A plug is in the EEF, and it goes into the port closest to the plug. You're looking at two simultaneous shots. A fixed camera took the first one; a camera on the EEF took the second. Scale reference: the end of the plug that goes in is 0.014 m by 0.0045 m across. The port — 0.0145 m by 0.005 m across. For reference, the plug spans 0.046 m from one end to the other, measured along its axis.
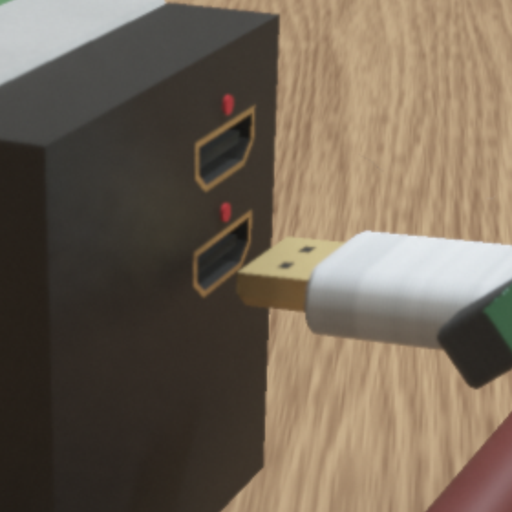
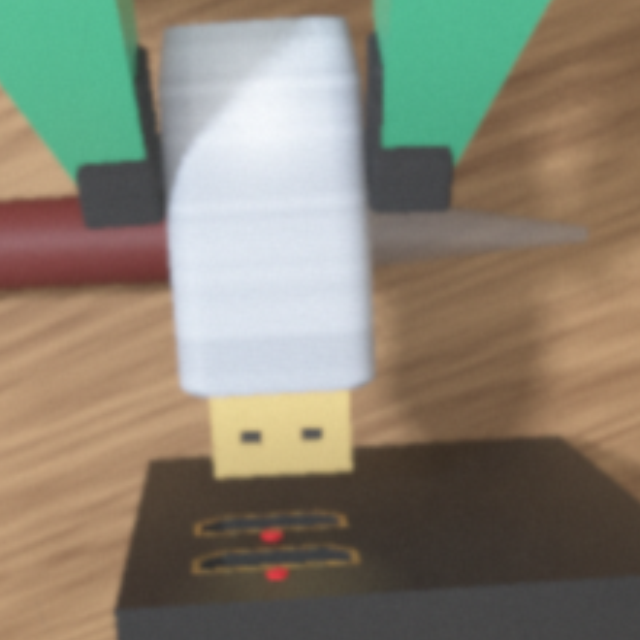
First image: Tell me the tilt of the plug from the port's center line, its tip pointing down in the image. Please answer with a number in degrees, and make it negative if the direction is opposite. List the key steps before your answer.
Tip at [261, 272]
20 mm back along its center line: [432, 292]
If it were straight, that would be at [431, 302]
The difference has a component of 10.4 px up in the image
At about 9.33 px/mm, that's 10.4 / 9.33 = 1.1 mm
Its tail end leans asin(1.1 / 20) = 3° that way, so its tip points down in the image
=> 3
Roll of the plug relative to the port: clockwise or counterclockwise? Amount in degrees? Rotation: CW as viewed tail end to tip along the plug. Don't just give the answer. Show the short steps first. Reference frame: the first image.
Across its tip, its midline runs from [261, 253] to [261, 291]
Matched to the port, that would run from [261, 253] to [262, 291]
So it's rolled about 2° clockwise
=> clockwise, 2 degrees
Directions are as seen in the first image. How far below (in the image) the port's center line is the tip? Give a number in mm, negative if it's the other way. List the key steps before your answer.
Tip at [261, 272], port at [222, 256]
Gap along the axis ≈ 5.6 mm
Pushed straight in, it lands at [216, 264]
Its miss has a component of 9.5 px down in the image
Scale that way ≈ 8.81 px/mm
Offset = 9.5 / 8.81 = 1.1 mm
=> 1.1
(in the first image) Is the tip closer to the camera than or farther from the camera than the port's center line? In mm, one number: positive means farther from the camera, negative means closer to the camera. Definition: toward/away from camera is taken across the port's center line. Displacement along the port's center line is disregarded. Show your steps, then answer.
The first image: tip at [261, 272], port at [222, 256]
The second image: tip at [283, 469], port at [270, 522]
Let g be the gap along the axis, d the offset away from the first image's camera, and s the offset downward in the first image
s ≈ 1.1 mm
In the first image it looks 4.6 mm out along the axis: 0.93 g + 0.38 d = 4.6
In the second image it looks 1.7 mm across the axis (right is positive): -0.93 d + 0.36 s = 1.7
Solving: g = 5.5 mm, d = -1.4 mm
=> -1.4
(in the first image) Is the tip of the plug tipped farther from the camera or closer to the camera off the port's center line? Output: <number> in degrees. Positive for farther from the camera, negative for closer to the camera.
1
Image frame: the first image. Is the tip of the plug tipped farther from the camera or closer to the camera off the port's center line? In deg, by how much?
farther, 1 degree
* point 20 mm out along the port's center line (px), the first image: [388, 284]
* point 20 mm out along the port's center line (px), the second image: [258, 333]
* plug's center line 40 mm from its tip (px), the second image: [258, 81]
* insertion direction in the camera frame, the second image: [0.07, 0.95, 0.32]
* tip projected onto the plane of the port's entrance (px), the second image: [286, 520]
